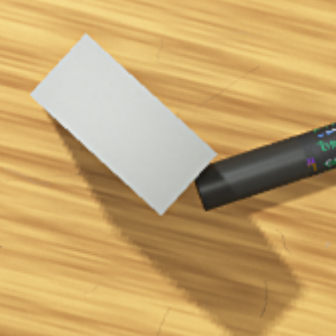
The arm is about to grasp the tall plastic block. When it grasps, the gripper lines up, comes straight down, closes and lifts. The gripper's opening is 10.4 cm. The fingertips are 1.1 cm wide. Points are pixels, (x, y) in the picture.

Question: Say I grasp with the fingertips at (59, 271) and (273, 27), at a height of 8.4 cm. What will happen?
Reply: It's held firmly, and lifts cleanly.
